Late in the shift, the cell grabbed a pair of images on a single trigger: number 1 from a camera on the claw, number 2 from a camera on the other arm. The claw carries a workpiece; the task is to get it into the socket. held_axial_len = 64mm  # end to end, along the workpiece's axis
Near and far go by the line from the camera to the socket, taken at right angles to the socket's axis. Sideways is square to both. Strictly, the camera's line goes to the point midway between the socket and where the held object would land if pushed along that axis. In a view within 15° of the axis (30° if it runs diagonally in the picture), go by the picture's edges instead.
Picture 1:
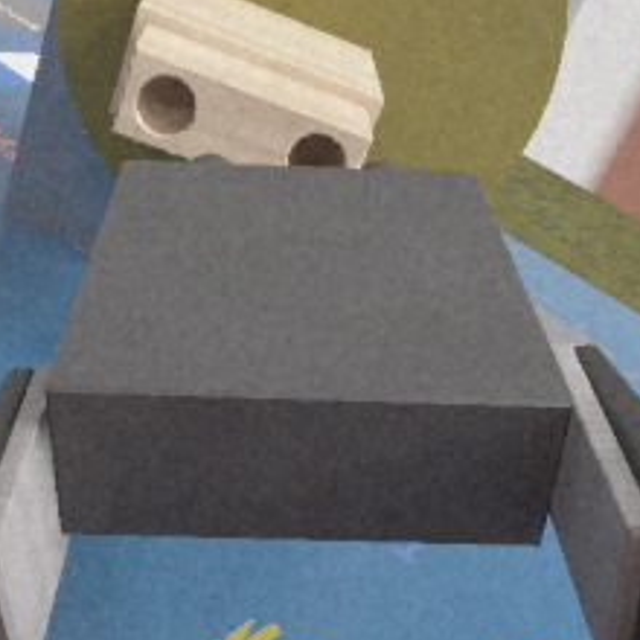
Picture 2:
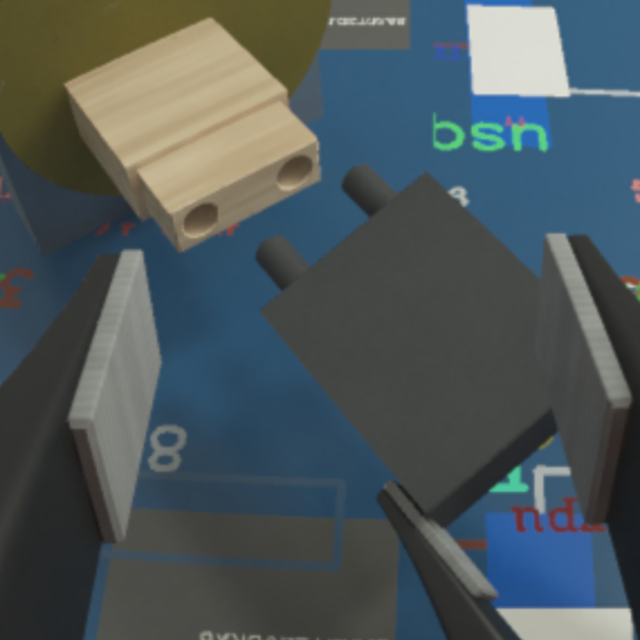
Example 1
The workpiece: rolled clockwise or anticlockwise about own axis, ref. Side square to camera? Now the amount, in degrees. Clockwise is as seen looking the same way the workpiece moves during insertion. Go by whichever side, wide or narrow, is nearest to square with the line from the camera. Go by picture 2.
6 degrees clockwise
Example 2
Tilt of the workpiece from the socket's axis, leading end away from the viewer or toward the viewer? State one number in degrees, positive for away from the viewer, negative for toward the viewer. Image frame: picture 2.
-2
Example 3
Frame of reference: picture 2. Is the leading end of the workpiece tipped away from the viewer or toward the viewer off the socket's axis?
toward
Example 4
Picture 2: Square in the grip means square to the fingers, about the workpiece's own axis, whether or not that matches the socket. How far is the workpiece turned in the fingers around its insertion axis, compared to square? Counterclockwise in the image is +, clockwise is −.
-5°
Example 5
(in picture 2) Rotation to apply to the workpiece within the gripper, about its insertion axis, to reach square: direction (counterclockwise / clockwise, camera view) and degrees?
counterclockwise, 5°
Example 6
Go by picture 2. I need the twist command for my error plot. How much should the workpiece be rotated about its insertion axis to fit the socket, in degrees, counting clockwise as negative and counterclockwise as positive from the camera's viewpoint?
-18°
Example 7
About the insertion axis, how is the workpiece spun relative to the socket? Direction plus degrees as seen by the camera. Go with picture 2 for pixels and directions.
CCW 18°
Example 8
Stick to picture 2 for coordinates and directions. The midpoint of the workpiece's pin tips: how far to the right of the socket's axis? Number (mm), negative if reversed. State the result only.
7.4
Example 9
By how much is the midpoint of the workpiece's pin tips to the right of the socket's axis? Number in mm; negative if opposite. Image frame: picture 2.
7.4
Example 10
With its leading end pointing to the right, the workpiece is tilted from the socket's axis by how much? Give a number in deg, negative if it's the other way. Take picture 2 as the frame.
-1
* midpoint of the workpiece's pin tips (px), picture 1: (295, 182)
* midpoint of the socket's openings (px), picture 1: (242, 135)
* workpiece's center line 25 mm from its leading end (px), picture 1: (298, 263)
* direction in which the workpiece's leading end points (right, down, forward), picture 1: [-0.01, -0.57, 0.82]
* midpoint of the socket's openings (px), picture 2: (248, 196)
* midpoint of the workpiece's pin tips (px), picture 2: (312, 212)
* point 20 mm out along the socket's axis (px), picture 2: (301, 257)
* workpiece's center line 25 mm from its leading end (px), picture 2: (388, 293)
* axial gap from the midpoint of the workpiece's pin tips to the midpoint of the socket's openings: 11.5 mm
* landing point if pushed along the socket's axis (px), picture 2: (281, 179)
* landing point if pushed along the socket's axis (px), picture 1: (295, 155)
